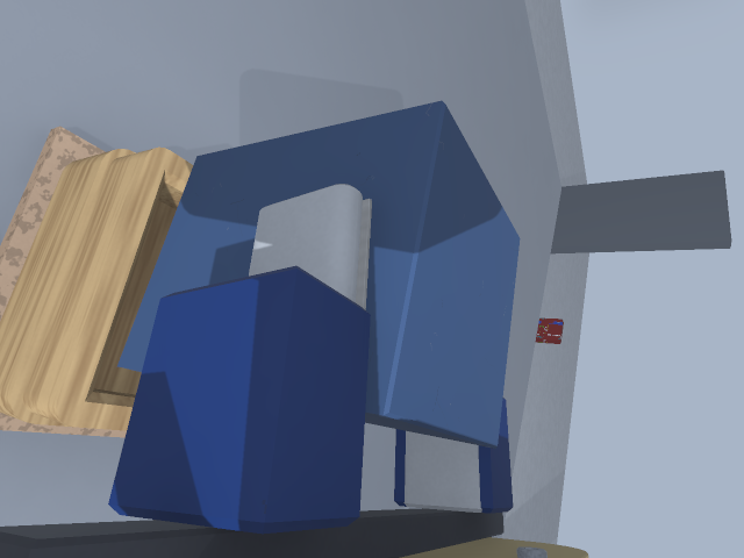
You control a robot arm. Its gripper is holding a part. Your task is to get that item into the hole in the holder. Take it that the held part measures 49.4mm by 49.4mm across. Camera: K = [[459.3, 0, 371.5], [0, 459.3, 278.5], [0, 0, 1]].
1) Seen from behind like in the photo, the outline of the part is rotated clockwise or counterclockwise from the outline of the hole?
clockwise
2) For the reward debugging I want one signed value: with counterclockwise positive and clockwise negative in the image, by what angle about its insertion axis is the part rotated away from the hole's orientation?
-3°
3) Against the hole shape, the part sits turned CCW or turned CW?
CW
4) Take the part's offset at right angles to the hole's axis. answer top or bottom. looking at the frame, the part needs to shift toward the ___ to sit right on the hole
bottom
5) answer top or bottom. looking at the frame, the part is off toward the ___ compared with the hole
top
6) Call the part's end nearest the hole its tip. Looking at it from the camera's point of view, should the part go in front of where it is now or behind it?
behind
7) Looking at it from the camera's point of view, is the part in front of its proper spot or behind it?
front
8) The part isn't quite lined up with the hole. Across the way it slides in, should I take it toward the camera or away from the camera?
away
